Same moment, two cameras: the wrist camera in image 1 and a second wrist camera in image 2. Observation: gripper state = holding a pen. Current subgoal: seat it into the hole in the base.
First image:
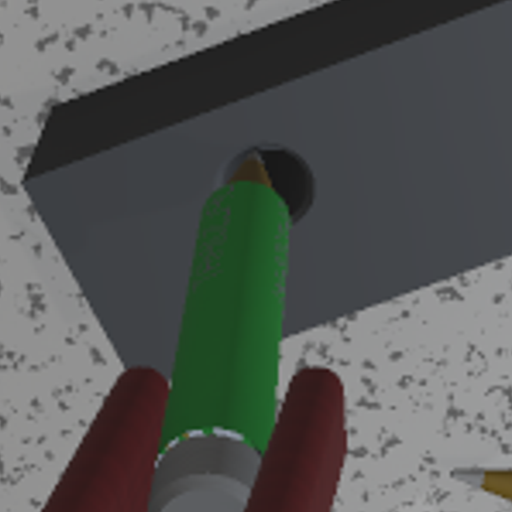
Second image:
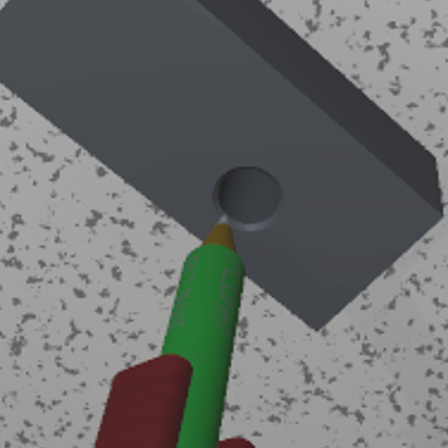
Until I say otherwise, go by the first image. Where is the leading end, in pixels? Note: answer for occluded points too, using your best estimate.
(254, 154)

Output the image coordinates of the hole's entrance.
(264, 187)

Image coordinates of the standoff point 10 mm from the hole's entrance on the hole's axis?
(261, 219)

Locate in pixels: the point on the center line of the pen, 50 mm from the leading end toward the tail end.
(230, 337)

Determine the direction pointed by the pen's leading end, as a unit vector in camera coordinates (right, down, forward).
[-0.11, -0.43, 0.90]

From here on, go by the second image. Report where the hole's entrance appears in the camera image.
(248, 199)

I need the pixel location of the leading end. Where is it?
(225, 217)

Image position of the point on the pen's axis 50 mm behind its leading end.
(194, 367)

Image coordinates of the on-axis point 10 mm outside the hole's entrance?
(244, 223)

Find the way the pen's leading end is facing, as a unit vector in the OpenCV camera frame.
[-0.02, -0.48, 0.88]

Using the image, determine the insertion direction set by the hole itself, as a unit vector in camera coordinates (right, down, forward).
[-0.02, -0.48, 0.88]

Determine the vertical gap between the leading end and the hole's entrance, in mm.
1 mm

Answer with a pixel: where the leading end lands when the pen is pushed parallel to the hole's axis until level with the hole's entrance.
(225, 214)

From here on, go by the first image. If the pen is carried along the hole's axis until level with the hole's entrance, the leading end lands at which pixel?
(254, 151)

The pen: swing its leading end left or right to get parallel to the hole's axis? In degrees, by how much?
0°

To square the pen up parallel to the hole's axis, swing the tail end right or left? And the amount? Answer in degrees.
0°

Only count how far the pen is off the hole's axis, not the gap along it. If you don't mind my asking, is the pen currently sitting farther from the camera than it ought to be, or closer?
closer

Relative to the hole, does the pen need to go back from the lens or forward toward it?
Back from the lens, 5 mm.

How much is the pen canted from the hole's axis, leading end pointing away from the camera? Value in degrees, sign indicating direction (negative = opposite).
0
